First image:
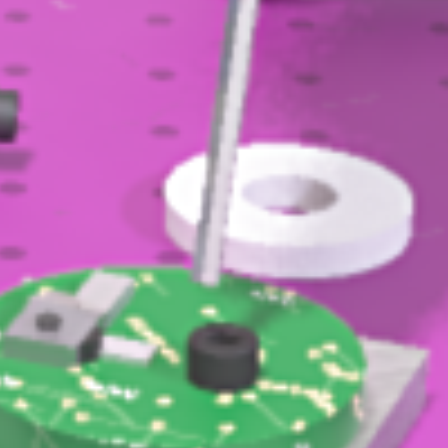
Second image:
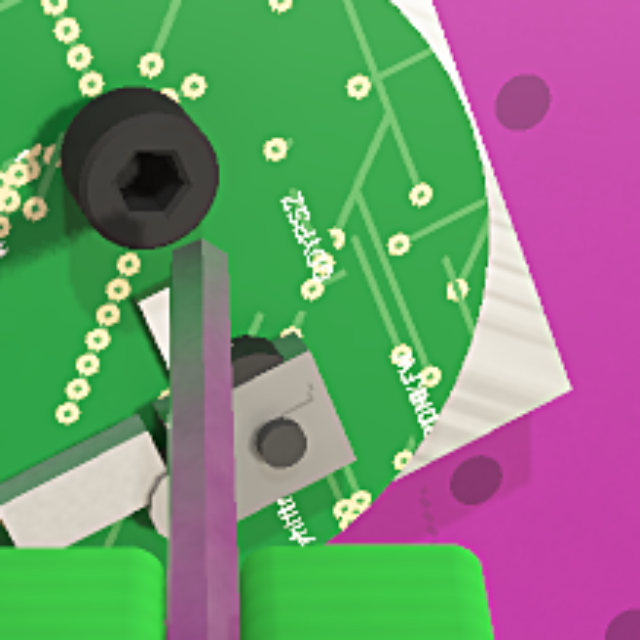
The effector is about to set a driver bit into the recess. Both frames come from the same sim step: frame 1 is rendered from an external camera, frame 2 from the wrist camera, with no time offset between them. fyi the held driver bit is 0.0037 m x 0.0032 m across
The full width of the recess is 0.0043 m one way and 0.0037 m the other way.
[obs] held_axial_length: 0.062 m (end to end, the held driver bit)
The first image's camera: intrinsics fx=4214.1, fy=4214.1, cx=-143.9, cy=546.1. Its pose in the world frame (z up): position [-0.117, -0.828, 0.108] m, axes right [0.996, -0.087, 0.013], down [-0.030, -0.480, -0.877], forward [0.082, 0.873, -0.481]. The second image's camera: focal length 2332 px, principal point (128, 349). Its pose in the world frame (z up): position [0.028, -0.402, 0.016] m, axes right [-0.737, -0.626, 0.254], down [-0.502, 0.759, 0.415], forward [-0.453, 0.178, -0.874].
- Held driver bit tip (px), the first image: (204, 283)
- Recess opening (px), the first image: (224, 336)
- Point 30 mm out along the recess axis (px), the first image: (238, 101)
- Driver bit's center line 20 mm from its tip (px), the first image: (227, 114)
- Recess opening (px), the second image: (151, 184)
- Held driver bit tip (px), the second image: (198, 263)
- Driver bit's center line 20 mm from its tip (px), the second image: (201, 463)
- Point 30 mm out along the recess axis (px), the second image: (313, 403)
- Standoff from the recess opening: 0.0064 m
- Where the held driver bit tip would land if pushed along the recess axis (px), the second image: (168, 222)
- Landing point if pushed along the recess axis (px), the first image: (201, 332)
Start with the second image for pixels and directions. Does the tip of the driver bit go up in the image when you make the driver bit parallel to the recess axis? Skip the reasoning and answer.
No
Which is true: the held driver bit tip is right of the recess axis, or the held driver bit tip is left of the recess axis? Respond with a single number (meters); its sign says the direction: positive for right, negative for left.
0.0011
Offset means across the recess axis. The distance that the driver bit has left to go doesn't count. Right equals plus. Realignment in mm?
-1.1 mm
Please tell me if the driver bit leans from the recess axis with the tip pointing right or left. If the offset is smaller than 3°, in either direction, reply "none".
Right
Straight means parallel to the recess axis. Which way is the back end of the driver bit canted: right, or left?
It's canted left.
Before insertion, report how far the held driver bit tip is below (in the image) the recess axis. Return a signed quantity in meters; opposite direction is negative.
0.0026
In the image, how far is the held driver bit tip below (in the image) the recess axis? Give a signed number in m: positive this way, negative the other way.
0.0026
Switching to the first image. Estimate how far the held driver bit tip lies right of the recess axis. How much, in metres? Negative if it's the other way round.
-0.0027
